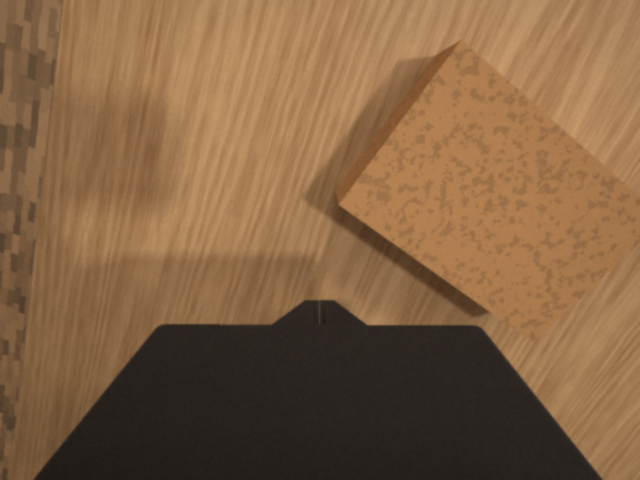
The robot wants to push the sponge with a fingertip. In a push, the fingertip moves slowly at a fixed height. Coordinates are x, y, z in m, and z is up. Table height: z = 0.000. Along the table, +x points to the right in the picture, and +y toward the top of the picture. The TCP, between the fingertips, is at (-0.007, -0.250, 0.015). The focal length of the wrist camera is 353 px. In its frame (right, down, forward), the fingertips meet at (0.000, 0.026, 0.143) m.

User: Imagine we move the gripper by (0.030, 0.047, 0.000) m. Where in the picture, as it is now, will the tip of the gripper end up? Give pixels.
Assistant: (402, 188)

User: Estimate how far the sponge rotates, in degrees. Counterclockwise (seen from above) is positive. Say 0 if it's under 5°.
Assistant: -20

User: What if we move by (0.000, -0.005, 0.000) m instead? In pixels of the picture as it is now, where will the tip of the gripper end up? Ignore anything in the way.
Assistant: (319, 314)

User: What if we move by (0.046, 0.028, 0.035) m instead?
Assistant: (479, 275)

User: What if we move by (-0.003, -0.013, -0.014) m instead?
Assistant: (312, 315)

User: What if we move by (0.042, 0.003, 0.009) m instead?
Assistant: (429, 310)

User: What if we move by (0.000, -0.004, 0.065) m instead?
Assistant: (318, 454)
